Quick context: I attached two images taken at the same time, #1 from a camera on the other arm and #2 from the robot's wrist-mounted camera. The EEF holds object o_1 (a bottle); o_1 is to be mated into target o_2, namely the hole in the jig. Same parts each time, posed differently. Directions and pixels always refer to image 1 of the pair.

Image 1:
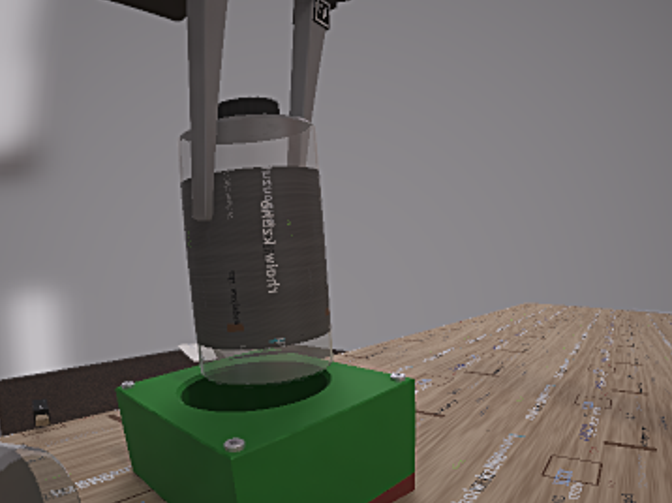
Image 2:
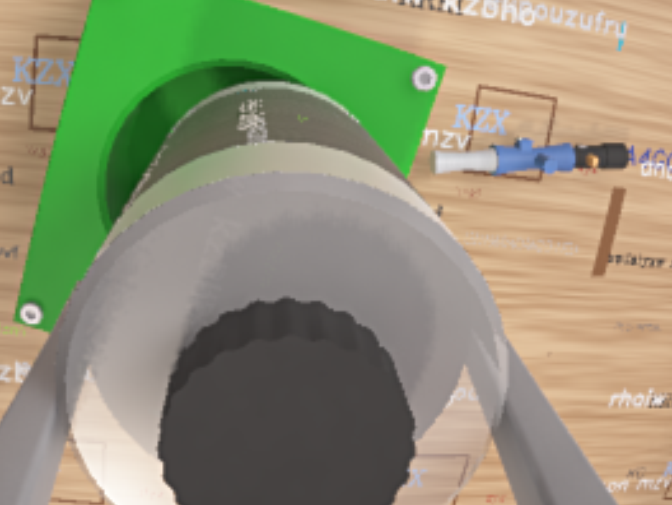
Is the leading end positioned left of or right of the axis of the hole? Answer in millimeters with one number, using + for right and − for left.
7.5
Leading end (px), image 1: [267, 366]
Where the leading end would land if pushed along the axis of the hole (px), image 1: [268, 375]

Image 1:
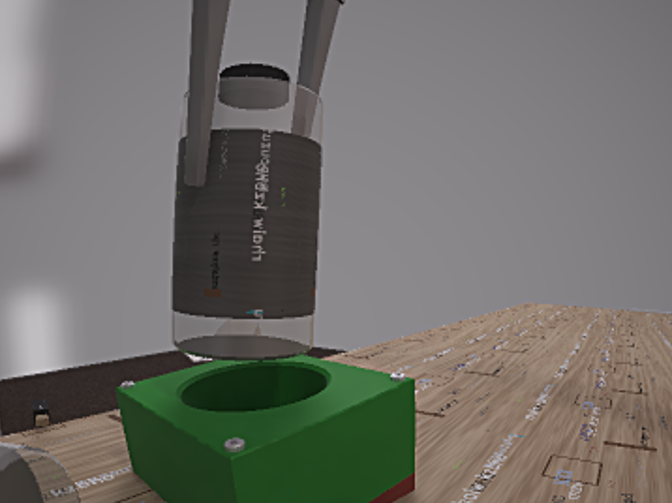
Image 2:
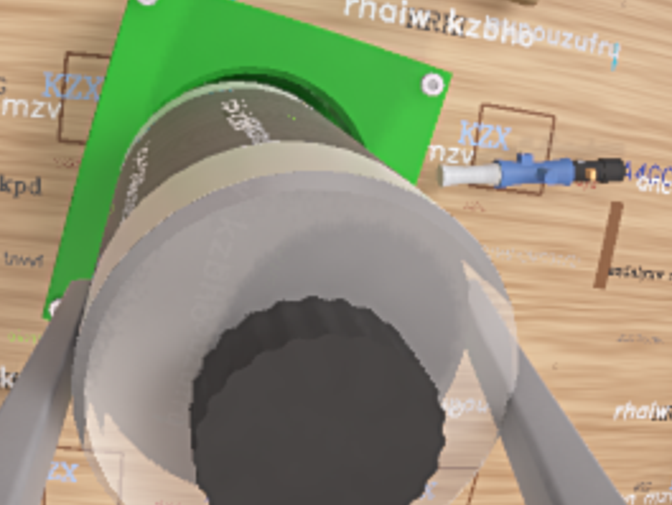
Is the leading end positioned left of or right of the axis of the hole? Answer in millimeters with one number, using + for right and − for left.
-3.2
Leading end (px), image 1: [242, 346]
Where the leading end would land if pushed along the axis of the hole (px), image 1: [246, 384]

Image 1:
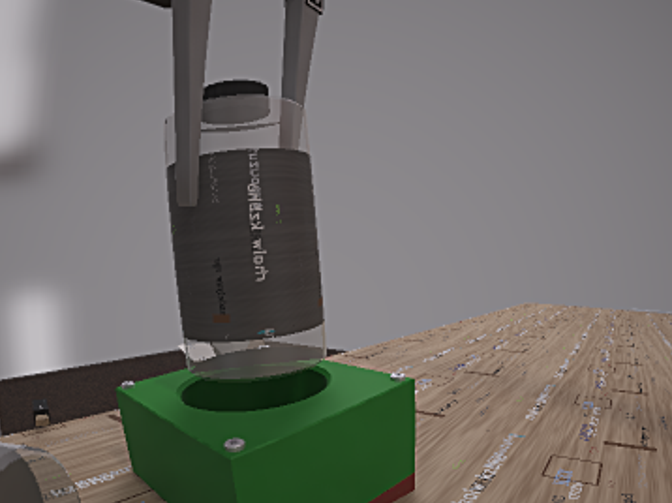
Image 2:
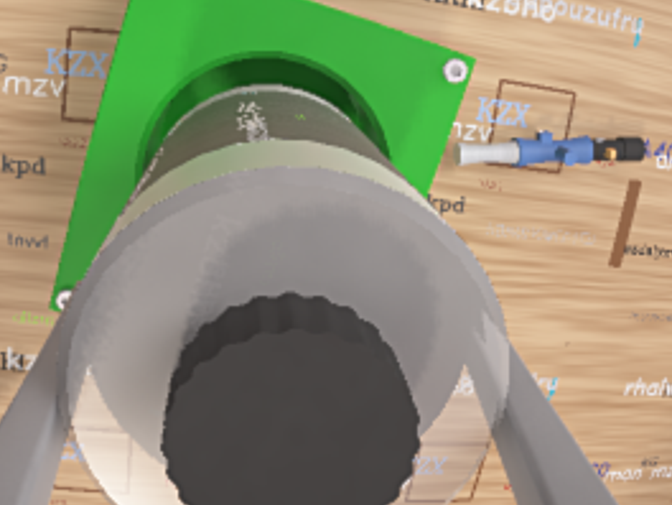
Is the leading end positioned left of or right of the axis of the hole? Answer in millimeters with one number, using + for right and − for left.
2.9
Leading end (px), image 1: [257, 362]
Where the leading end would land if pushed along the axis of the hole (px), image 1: [259, 383]

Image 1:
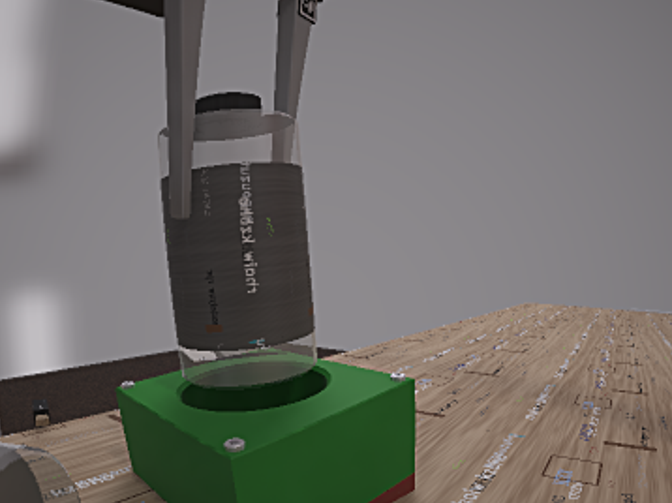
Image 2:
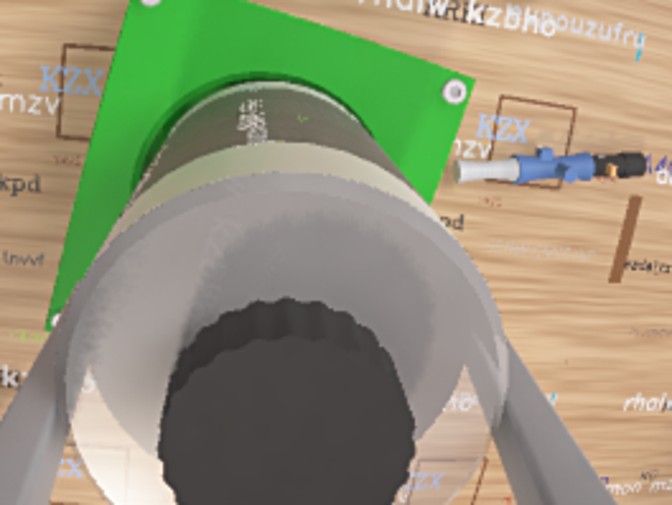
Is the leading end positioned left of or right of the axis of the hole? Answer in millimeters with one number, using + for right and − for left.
-0.9
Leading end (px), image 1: [249, 368]
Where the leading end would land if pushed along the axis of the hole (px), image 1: [251, 380]
